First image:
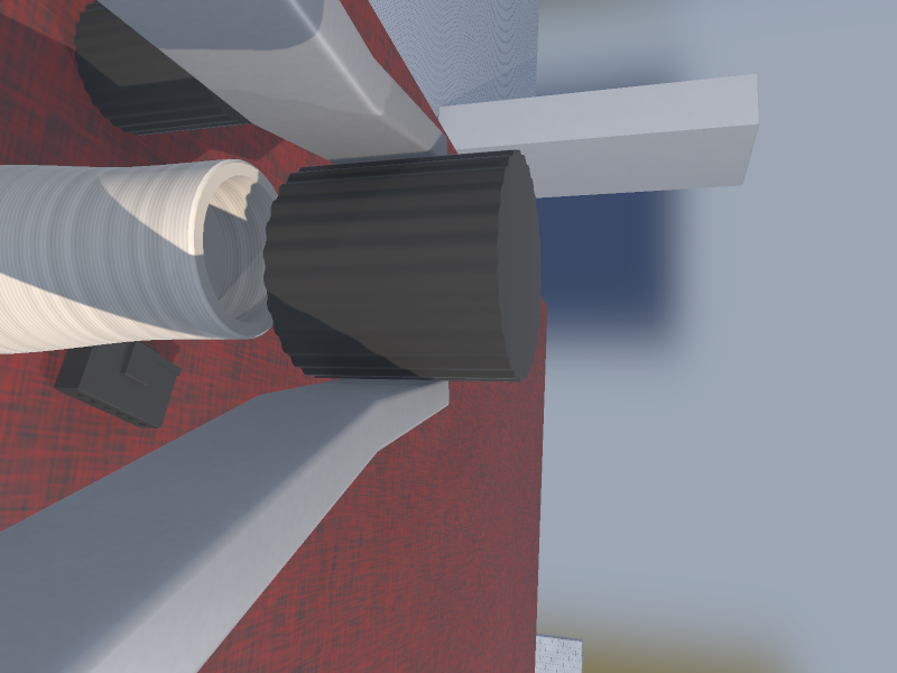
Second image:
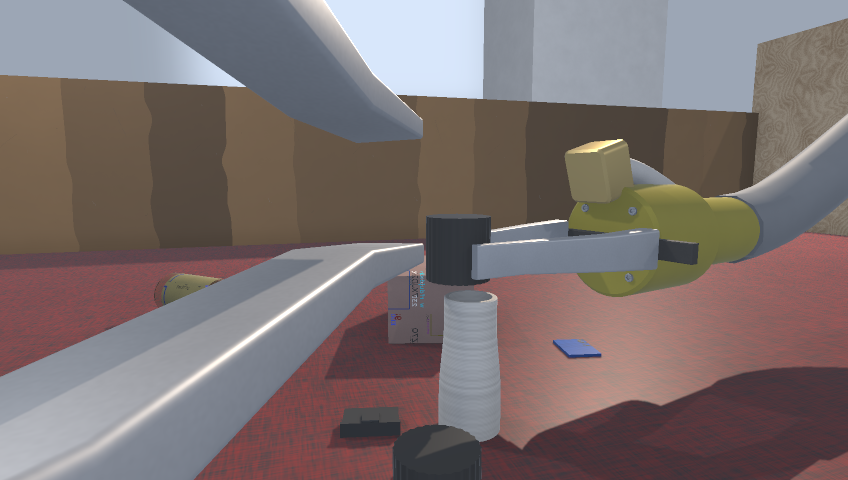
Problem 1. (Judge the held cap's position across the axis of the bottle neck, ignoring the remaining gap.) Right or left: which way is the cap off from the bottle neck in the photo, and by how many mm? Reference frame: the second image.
Left, 6.4 mm
